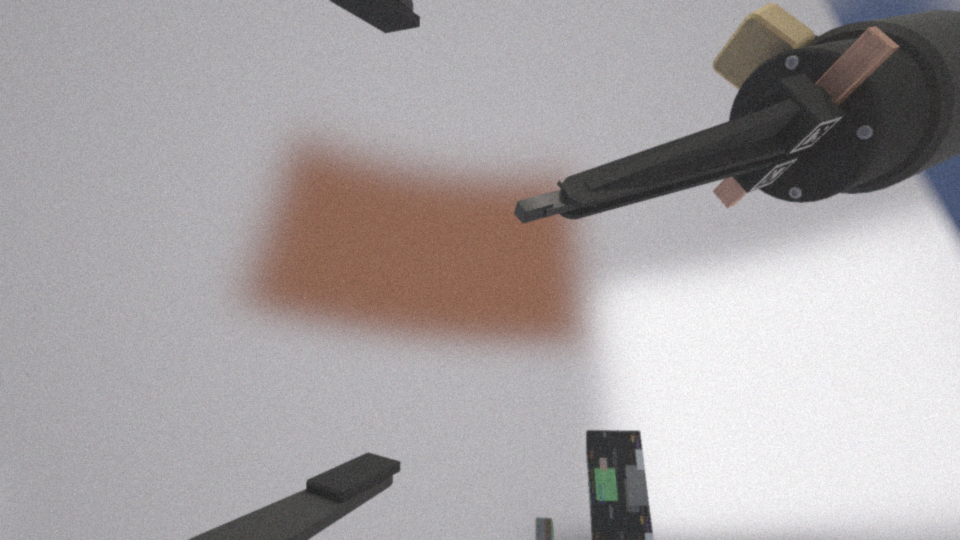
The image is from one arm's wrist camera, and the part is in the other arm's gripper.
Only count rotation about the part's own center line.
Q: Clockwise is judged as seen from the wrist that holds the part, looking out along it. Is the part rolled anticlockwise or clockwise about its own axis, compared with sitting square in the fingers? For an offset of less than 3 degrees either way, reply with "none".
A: clockwise
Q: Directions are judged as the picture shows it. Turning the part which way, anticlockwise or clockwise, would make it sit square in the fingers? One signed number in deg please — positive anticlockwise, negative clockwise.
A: -12
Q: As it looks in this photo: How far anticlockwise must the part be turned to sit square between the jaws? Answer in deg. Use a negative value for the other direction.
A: -12
